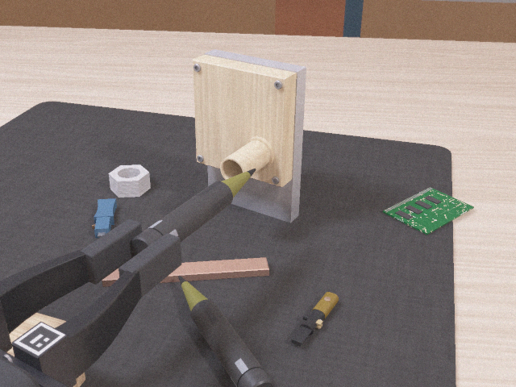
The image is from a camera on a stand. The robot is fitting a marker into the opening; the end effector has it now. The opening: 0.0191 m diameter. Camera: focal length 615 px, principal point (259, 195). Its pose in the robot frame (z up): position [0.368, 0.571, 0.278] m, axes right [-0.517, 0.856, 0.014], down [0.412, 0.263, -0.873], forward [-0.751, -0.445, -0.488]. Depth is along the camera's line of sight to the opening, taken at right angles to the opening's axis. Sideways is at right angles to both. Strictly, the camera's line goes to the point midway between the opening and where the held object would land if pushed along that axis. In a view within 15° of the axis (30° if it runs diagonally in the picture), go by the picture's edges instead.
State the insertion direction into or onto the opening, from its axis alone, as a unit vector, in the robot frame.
[-1.00, 0.00, 0.00]
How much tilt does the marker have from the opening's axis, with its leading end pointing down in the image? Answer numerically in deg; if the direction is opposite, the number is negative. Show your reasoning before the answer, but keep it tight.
Leading end at (255, 169)
50 mm back along its center line: (215, 198)
If it were straight, that would be at (215, 198)
The difference has a component of 0.0 px up in the image
At about 1.51 px/mm, that's 0.0 / 1.51 = 0.0 mm
Its rear end leans asin(0.0 / 50) = 0° that way
Answer: 0
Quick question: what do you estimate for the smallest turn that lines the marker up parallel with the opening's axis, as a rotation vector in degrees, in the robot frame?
[0, 0, 0]
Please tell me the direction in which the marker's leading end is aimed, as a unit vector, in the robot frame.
[-1.00, 0.00, 0.00]
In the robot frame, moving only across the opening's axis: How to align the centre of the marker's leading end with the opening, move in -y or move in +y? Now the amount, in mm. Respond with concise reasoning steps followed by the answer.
Move down in the image ≈ -8.5 mm, along [0.00, 0.69, -0.73]
Move away from the camera ≈ 20.3 mm, along [0.00, -0.73, -0.69]
y: -8.5 × 0.69 + 20.3 × -0.73 = -20.7 mm
Answer: -y, 20.7 mm
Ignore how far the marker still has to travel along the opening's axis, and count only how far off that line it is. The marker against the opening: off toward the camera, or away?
toward the camera
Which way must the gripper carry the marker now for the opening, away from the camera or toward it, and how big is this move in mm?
Away from the camera, 20.3 mm.
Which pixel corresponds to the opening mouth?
(232, 171)
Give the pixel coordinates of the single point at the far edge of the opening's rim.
(224, 177)
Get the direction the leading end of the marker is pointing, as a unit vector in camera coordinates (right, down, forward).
[0.52, -0.41, 0.75]
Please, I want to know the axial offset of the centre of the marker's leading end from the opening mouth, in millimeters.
1.0 mm
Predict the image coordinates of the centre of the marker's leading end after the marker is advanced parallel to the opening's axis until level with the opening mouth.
(255, 168)
